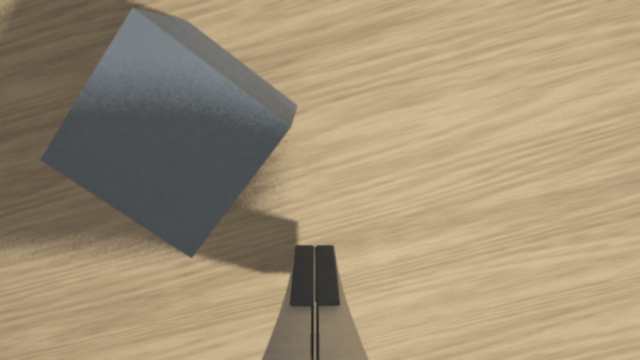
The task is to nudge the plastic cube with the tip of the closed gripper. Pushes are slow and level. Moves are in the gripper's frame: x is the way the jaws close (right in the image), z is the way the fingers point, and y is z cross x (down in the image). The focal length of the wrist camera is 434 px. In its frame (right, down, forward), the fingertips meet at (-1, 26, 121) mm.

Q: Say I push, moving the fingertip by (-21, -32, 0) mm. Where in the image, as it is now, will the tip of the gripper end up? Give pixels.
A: (233, 161)

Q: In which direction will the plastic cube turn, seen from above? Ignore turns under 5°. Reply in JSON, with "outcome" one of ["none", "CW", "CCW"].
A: {"outcome": "none"}

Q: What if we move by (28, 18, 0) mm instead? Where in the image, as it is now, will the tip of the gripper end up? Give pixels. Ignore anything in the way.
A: (409, 328)
